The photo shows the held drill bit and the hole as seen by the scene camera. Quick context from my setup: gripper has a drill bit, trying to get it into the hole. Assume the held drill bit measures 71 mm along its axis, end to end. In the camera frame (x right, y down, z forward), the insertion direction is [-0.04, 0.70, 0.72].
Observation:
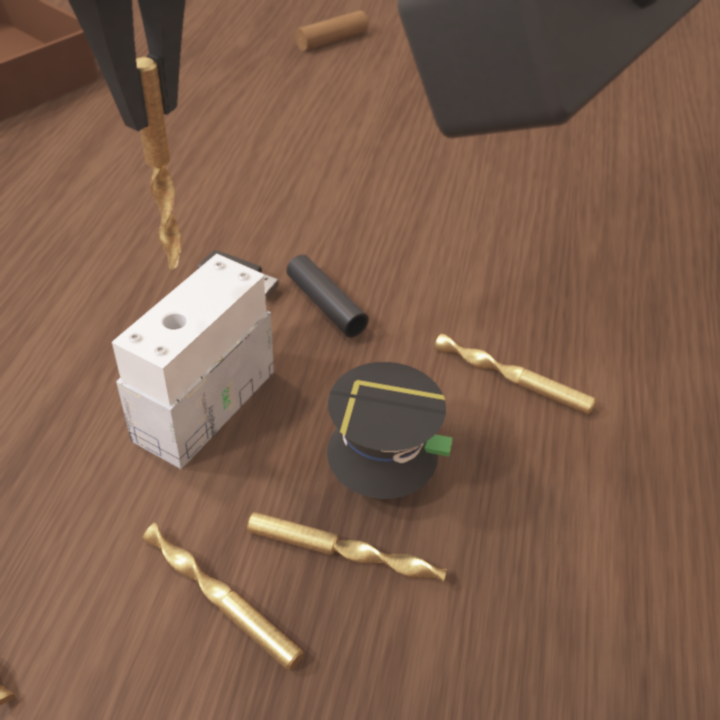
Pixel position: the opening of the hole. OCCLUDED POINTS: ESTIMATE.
(174, 320)
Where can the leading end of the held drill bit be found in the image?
(173, 262)
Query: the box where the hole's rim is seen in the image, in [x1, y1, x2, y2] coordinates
[162, 312, 187, 328]
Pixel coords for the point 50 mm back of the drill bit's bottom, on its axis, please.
(153, 130)
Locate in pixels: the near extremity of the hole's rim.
(176, 328)
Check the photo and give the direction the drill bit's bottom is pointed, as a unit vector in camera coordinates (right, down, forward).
[-0.04, 0.70, 0.72]
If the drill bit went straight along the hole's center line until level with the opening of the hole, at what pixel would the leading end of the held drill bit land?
(181, 311)
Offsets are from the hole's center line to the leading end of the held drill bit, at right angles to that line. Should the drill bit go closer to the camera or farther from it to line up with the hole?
Closer
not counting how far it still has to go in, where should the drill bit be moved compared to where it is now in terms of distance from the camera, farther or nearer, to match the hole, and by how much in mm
nearer, 4 mm
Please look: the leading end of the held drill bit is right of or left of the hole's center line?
Right
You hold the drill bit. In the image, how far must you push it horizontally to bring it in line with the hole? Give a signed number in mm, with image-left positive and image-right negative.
+3 mm
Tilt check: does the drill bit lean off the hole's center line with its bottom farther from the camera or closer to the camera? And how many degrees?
0°
